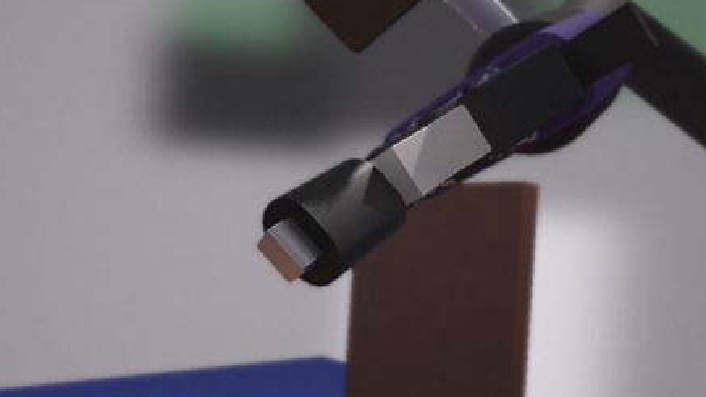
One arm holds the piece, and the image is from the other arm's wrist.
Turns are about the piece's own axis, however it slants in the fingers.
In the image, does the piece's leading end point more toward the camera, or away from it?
Toward
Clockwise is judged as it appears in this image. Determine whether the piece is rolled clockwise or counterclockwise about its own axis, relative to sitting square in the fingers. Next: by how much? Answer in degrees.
Counterclockwise, 14°
